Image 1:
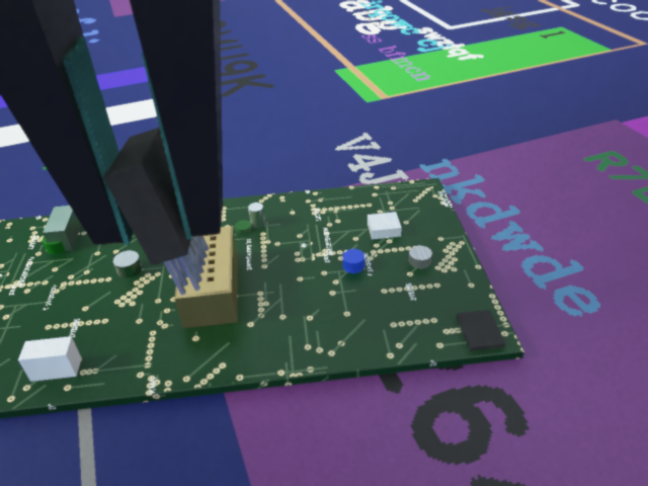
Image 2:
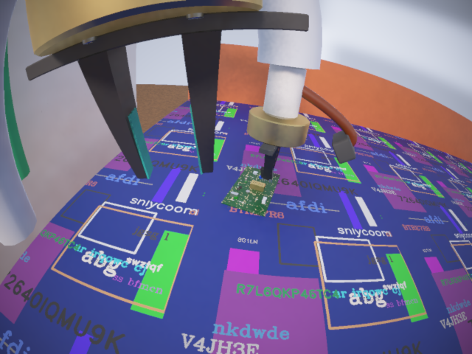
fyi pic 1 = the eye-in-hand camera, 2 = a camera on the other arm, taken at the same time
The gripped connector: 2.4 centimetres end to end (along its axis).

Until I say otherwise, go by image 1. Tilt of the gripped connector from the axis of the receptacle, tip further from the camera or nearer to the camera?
Nearer
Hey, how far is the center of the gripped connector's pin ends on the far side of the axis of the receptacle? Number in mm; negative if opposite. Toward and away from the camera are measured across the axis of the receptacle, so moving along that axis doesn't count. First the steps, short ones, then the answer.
Image 1: tip at [195, 270], receptacle at [205, 258]
Image 2: tip at [267, 181], receptacle at [258, 183]
Let g be the gap along the axis, d the offset away from image 1's camera, and s the offset to the right in image 1
s ≈ -2.2 mm
In image 1 it looks -1.7 mm out along the axis: 0.78 g + 0.63 d + 0.01 s = -1.7
In image 2 it looks 12.3 mm across the axis (right is positive): -1.0 d - 0.04 s = 12.3
Solving: g = 7.7 mm, d = -12.2 mm
Answer: -12.2
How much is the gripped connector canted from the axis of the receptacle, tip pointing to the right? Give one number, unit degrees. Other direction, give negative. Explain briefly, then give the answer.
Tip at [195, 270]
20 mm back along its center line: [145, 170]
If it were straight, that would be at [172, 173]
The difference has a component of 26.7 px to the left
At about 6.6 px/mm, that's 26.7 / 6.6 = 4.0 mm
Its back end leans asin(4.0 / 20) = 12° that way, so its tip points to the right
Answer: 12
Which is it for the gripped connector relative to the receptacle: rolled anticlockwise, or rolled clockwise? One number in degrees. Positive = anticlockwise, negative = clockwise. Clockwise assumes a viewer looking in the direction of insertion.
-1
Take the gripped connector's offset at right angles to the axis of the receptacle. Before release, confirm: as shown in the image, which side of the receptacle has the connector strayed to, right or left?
Left
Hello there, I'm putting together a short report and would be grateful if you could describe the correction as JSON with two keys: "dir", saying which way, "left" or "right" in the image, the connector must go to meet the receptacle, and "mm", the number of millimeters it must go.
{"dir": "right", "mm": 2.2}
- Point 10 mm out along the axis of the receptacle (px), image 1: [196, 218]
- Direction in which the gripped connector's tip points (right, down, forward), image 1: [0.29, 0.82, 0.50]
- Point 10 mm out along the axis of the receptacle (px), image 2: [259, 177]
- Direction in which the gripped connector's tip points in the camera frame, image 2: [0.12, 0.74, 0.66]
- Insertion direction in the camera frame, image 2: [-0.11, 0.84, 0.53]
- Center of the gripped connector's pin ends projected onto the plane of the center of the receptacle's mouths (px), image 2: [266, 185]
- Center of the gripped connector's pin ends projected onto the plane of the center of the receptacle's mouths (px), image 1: [203, 301]
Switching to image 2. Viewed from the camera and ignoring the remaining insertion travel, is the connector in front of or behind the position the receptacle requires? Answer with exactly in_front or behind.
in_front
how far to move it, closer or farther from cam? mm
farther, 1.4 mm
